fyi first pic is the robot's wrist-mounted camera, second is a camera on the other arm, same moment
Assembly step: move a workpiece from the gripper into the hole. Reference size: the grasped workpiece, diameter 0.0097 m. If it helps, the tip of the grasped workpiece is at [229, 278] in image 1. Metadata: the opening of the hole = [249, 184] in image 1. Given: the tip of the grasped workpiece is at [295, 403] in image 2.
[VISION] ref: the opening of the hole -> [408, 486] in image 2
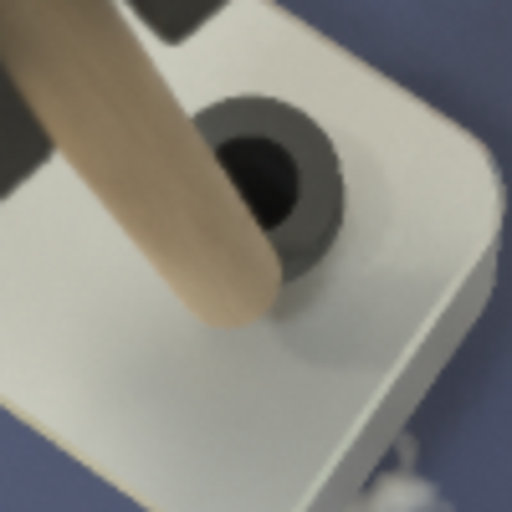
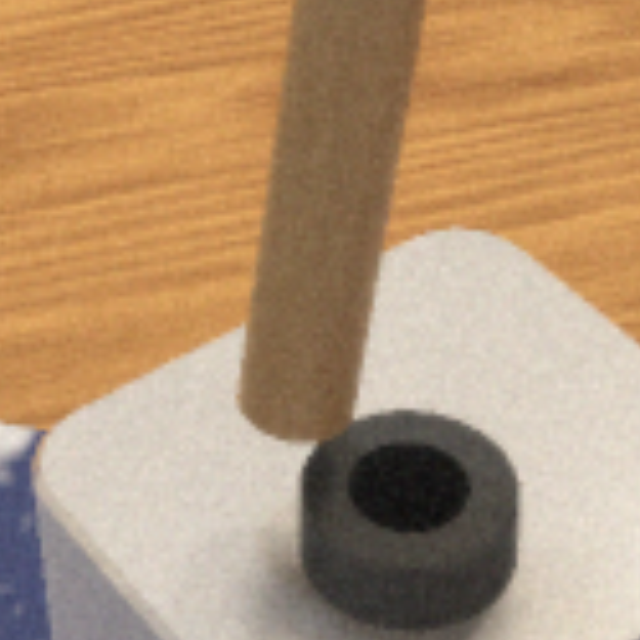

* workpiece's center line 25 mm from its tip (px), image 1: [168, 194]
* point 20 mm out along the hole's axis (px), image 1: [232, 136]
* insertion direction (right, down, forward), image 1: [0.02, 0.24, 0.97]
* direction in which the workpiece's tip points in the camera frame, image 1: [0.14, 0.34, 0.93]
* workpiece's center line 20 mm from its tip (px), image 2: [327, 204]
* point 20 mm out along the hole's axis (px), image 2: [410, 303]
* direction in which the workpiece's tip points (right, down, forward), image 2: [-0.10, 0.86, 0.51]
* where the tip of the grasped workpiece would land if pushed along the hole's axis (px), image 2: [296, 446]
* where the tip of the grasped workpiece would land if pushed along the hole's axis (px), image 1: [234, 287]
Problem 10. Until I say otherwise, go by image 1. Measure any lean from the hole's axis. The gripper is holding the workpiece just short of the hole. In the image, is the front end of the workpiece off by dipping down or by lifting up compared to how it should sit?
down
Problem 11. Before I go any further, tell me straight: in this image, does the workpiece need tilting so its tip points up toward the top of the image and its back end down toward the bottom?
Yes
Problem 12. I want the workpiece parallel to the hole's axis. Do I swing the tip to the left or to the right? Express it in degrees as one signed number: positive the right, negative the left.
-7
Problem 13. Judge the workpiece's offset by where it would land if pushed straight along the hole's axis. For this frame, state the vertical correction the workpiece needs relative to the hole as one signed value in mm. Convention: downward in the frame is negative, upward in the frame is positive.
+10.0 mm
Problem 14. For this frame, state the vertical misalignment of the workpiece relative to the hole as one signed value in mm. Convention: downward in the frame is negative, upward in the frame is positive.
-10.0 mm
